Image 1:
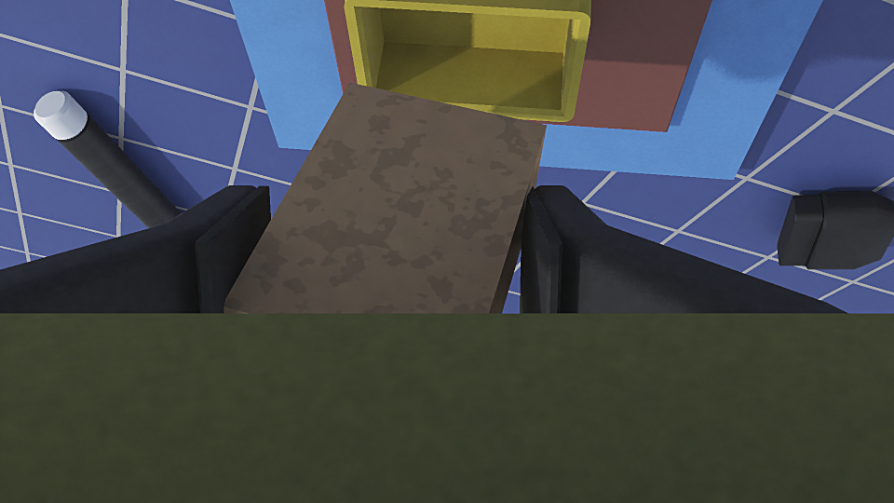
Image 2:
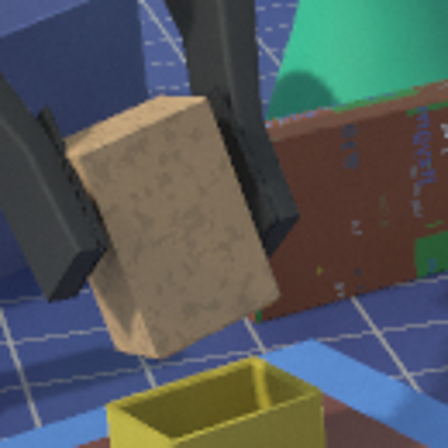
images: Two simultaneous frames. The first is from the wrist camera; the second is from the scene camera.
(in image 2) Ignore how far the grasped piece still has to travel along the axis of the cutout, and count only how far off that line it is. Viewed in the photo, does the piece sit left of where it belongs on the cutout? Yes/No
Yes
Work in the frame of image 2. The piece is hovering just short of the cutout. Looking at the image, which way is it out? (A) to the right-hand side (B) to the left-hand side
B
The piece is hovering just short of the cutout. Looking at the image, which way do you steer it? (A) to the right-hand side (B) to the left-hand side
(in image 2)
A
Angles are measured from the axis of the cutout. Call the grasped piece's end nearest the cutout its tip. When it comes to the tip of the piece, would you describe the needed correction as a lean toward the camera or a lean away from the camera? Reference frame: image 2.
Away
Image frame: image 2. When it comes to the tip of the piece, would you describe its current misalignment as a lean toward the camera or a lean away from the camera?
Toward
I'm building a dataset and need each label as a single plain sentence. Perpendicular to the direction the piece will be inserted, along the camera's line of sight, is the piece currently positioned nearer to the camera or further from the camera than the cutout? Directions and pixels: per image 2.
It is positioned nearer to the camera.
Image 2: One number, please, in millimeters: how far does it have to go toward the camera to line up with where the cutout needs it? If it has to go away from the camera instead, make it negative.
-1 mm
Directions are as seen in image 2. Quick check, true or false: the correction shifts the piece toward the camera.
False
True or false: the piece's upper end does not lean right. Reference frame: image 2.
true
